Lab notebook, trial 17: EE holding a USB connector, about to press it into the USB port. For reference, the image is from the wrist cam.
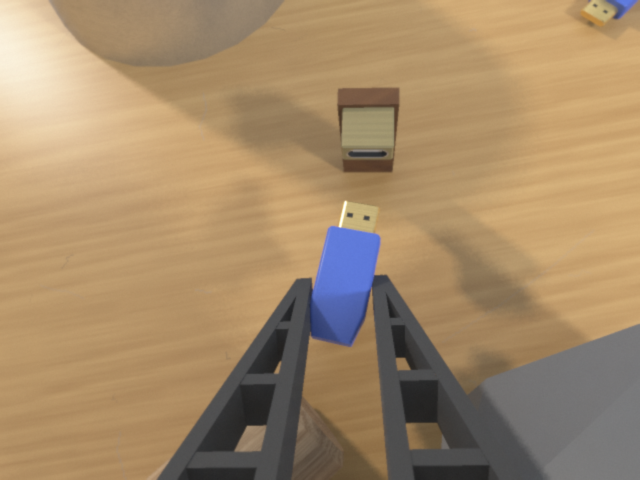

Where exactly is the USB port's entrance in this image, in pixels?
(367, 153)
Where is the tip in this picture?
(361, 205)
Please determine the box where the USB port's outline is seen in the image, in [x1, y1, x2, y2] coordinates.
[347, 150, 386, 157]
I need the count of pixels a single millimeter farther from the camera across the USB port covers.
2.2
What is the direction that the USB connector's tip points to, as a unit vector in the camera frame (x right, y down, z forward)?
[0.23, -0.92, 0.31]
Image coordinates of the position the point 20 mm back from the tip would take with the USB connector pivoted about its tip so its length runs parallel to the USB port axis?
(359, 294)
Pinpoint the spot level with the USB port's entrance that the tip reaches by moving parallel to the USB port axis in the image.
(362, 153)
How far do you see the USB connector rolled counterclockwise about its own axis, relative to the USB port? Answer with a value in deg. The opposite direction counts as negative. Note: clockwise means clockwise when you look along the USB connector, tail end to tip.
0.0
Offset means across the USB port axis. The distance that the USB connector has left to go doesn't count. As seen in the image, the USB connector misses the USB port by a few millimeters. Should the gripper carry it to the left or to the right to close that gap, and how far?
To the right, 1 mm
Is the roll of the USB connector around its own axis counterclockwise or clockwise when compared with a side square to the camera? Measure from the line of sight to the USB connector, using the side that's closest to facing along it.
counterclockwise
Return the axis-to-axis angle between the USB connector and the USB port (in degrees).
10.3
